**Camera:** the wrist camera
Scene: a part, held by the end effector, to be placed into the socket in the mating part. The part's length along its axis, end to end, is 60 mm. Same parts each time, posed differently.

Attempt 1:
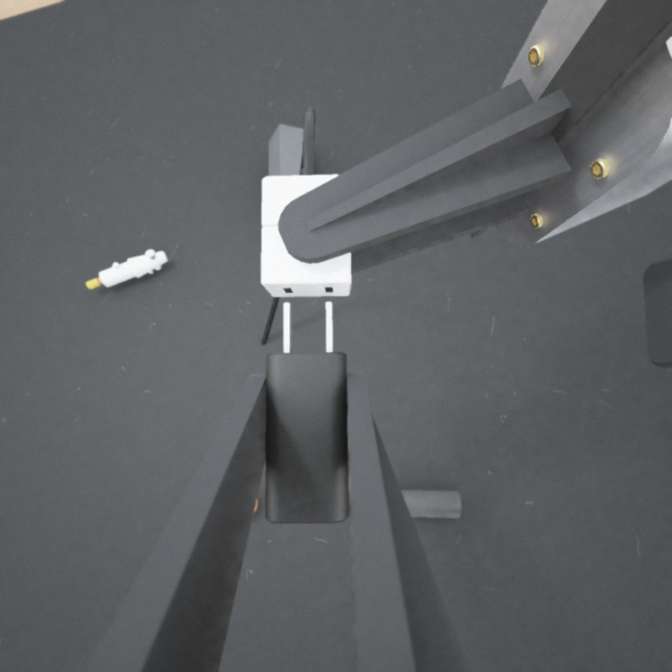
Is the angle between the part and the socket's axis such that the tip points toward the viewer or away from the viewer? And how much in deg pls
0°

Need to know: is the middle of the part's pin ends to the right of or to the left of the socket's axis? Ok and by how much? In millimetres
0 mm

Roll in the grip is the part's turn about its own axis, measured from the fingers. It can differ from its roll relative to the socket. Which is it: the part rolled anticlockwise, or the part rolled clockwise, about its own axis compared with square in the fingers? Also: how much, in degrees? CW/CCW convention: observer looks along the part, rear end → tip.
0°
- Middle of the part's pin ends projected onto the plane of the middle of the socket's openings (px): (308, 290)

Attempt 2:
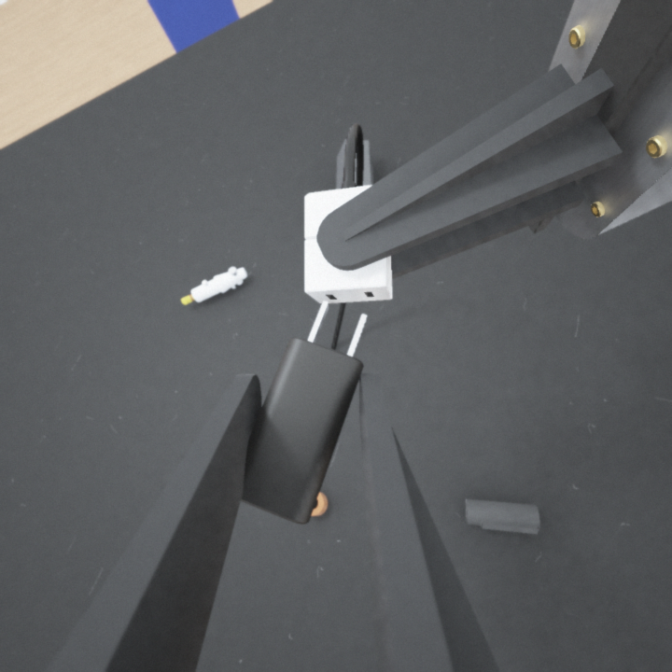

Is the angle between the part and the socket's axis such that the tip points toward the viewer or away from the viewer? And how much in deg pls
8° away

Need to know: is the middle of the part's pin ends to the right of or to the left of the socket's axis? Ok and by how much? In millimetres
2 mm left

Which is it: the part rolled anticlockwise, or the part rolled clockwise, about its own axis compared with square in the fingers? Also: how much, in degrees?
1° clockwise
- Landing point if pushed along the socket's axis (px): (345, 293)

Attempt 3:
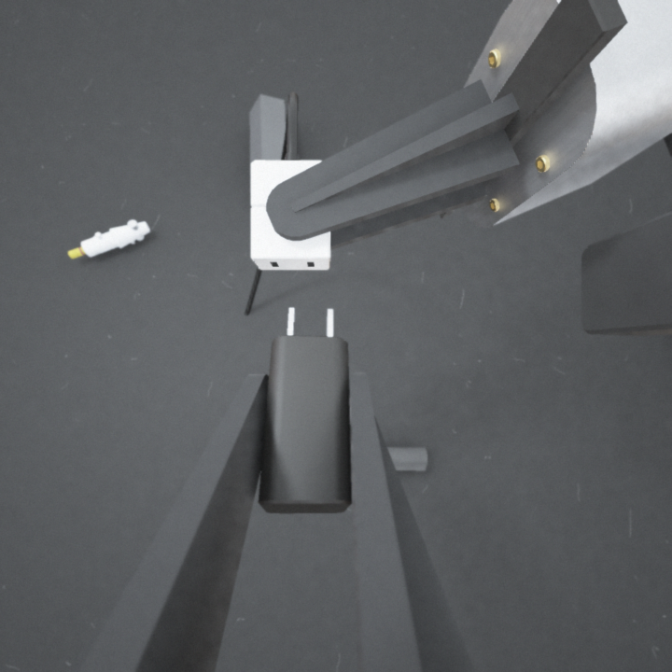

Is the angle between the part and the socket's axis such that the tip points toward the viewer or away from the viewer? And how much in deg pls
27° away

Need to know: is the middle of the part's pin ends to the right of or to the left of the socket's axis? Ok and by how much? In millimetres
6 mm right

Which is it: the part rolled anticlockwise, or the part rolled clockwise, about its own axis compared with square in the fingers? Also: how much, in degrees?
6° clockwise
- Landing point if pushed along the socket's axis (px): (310, 260)

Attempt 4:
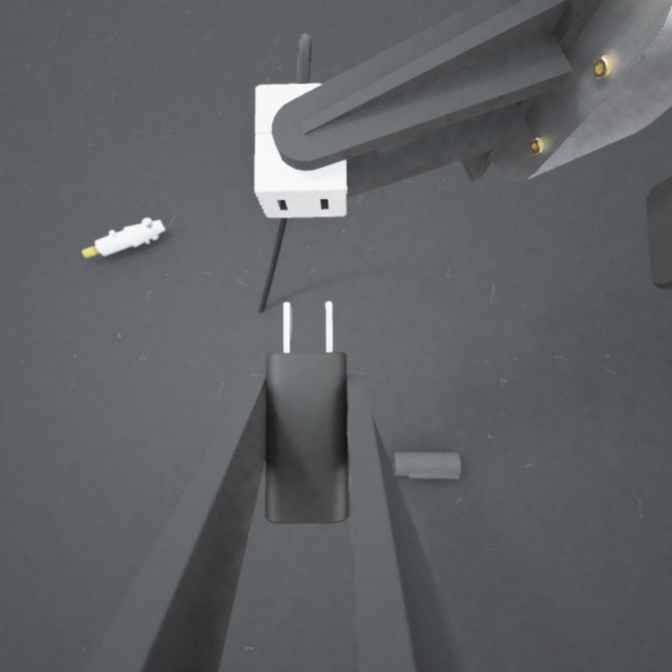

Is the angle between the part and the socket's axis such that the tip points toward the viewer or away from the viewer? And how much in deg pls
0°

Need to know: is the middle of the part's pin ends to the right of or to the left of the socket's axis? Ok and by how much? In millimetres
1 mm right

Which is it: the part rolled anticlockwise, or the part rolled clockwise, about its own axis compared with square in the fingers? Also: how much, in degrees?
0°
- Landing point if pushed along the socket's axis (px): (308, 213)

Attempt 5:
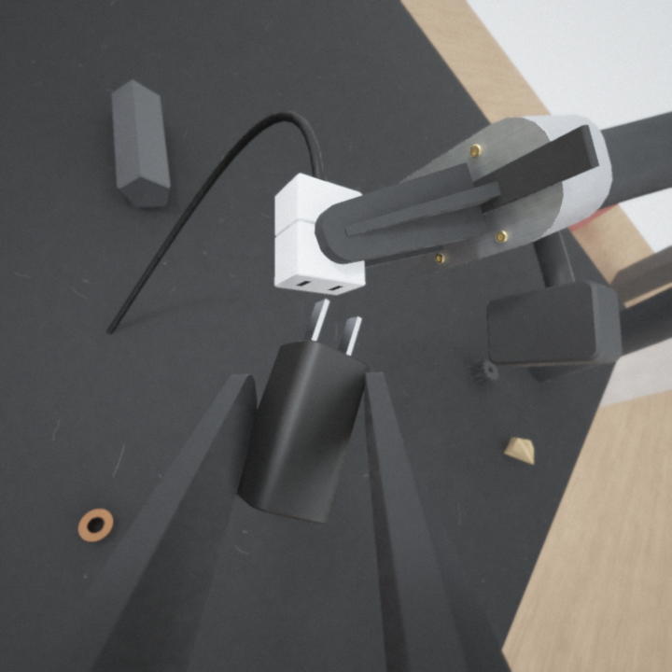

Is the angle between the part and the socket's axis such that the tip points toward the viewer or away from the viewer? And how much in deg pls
10° away

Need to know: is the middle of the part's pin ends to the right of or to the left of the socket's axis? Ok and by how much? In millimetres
6 mm right

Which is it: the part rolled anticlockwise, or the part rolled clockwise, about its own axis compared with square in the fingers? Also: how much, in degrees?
34° clockwise
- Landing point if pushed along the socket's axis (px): (338, 281)

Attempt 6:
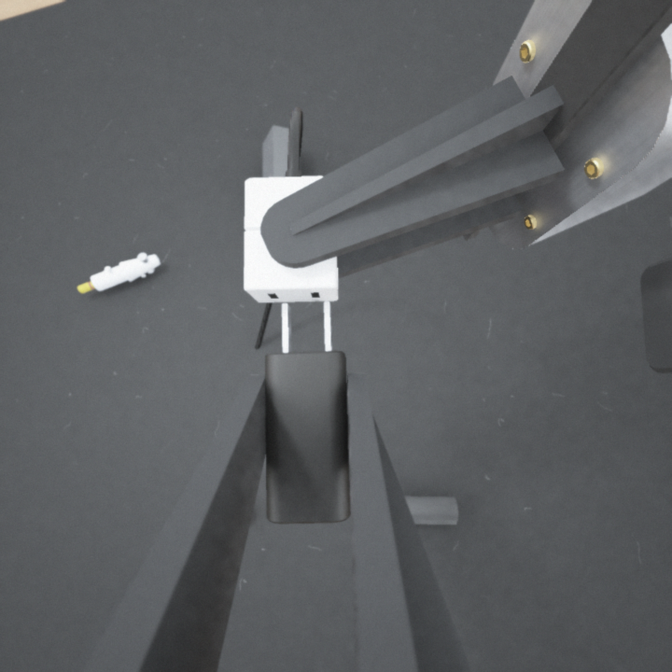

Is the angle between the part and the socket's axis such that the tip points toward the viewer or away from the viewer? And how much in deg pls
1° away

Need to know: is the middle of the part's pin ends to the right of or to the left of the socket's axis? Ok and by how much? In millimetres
4 mm right

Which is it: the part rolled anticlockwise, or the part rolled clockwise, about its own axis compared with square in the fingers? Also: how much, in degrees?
2° anticlockwise
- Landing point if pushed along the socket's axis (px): (306, 298)
